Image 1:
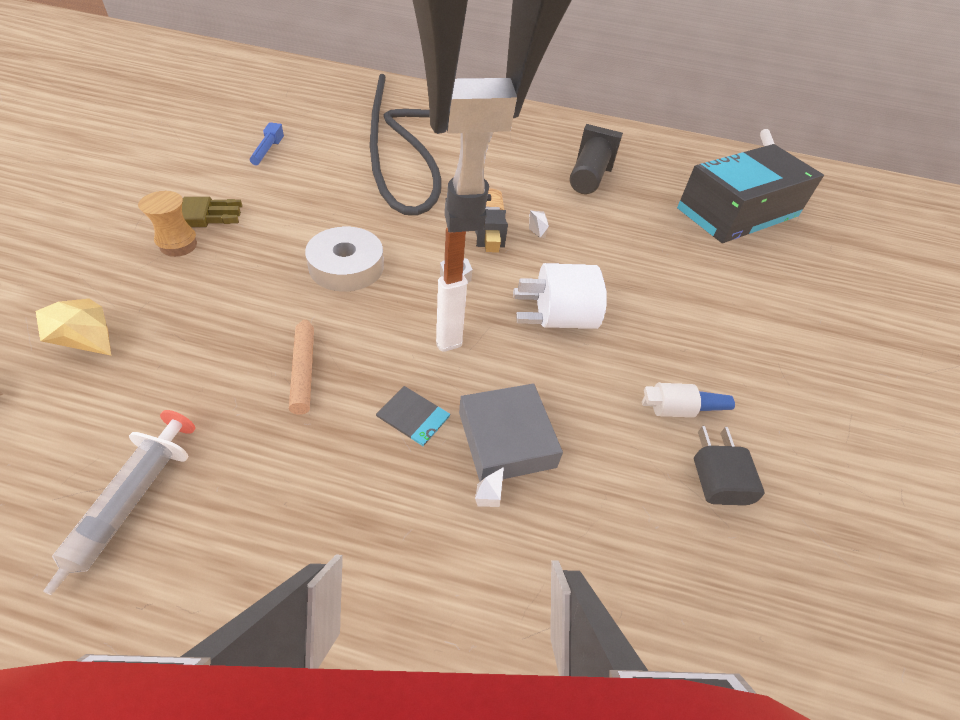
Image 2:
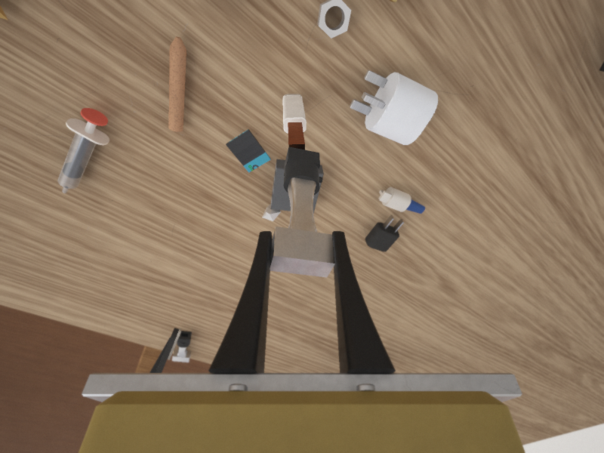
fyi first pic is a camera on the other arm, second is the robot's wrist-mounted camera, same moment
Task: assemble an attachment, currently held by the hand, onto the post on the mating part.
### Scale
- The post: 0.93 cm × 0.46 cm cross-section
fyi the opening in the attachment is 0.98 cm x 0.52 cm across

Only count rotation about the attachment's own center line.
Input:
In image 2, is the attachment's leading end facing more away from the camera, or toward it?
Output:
Away

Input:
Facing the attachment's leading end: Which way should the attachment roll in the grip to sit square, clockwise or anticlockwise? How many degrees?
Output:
13.1° clockwise
